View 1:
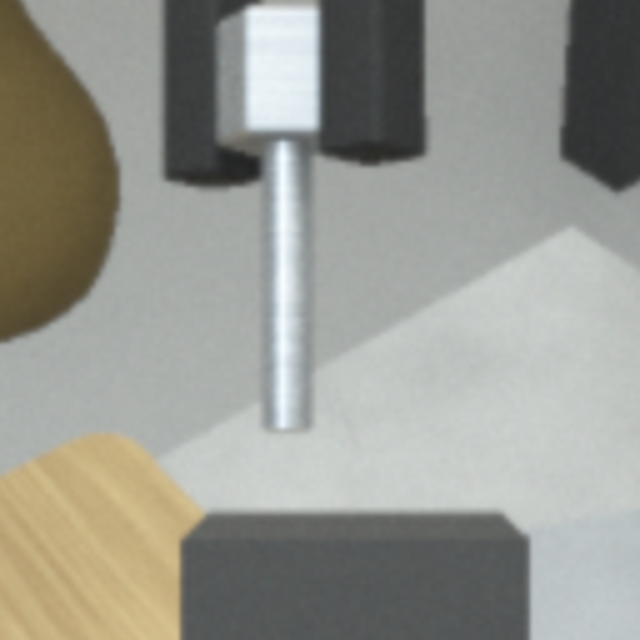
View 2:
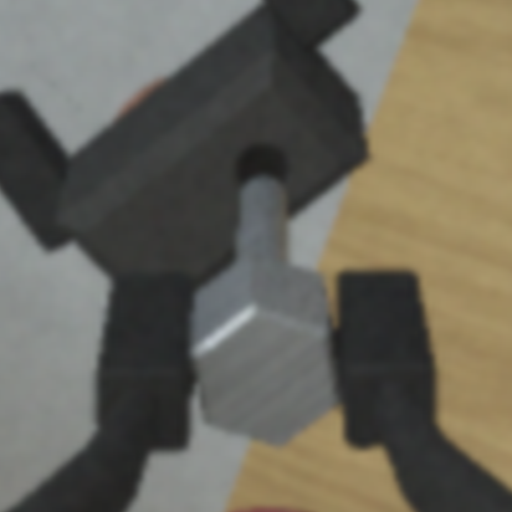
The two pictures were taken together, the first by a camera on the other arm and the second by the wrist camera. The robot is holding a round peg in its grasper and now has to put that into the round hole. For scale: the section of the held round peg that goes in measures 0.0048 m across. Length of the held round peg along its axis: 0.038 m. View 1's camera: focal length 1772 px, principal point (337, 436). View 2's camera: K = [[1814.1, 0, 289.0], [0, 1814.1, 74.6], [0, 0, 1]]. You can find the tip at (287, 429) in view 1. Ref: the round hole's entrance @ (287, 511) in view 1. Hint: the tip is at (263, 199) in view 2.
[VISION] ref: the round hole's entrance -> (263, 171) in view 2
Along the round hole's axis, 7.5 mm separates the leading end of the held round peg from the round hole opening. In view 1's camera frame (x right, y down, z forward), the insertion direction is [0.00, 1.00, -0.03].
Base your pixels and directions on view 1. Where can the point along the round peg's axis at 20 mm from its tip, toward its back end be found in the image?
(287, 211)
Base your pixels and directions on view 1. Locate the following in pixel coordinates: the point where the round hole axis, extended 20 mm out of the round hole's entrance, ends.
(287, 292)
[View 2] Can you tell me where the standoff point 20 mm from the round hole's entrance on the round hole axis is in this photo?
(264, 251)
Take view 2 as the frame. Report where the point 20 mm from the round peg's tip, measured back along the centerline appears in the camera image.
(264, 286)
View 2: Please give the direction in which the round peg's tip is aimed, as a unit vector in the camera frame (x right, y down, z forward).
[-0.02, -0.33, 0.94]
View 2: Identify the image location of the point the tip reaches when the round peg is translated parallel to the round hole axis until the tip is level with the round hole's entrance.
(263, 171)
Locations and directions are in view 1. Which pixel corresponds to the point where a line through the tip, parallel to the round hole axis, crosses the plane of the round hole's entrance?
(287, 511)
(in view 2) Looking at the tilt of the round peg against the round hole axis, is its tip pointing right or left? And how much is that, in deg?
0°
